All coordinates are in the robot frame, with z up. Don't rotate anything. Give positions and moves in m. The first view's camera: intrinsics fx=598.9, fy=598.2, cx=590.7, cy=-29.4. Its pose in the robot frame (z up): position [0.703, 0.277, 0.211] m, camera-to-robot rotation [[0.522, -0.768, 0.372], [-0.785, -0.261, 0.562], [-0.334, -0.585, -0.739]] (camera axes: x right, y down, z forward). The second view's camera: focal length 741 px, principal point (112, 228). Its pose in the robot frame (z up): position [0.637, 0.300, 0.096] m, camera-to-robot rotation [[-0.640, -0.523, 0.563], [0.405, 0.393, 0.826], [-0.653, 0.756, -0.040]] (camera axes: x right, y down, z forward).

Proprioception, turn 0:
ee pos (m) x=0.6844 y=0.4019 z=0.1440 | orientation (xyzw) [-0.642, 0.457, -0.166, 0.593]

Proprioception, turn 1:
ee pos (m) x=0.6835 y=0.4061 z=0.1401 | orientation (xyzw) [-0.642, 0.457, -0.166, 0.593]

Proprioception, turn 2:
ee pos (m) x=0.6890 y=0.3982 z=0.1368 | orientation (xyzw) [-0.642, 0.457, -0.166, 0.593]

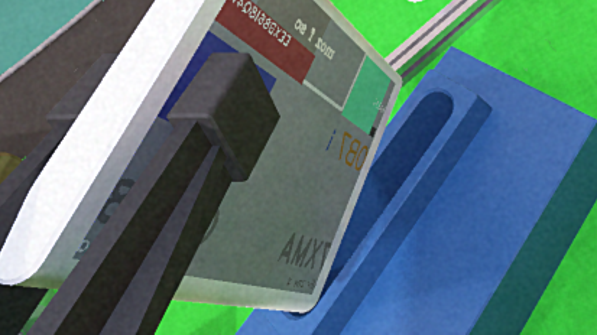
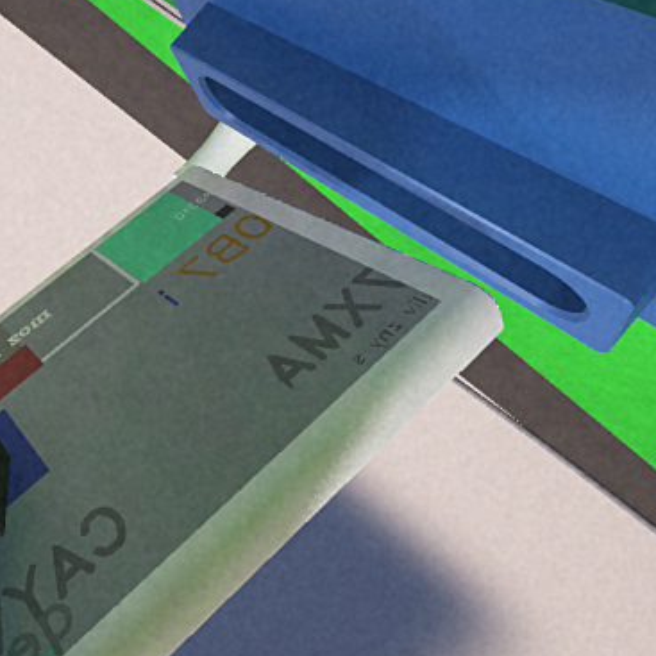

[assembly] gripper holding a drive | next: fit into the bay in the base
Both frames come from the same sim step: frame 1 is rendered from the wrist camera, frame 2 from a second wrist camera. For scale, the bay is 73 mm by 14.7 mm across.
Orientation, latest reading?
[-0.642, 0.457, -0.166, 0.593]

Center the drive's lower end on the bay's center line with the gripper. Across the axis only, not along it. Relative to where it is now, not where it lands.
x=-0.0006 y=0.0004 z=0.0000

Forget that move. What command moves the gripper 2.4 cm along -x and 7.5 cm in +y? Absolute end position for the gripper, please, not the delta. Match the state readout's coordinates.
x=0.6650 y=0.4732 z=0.1368
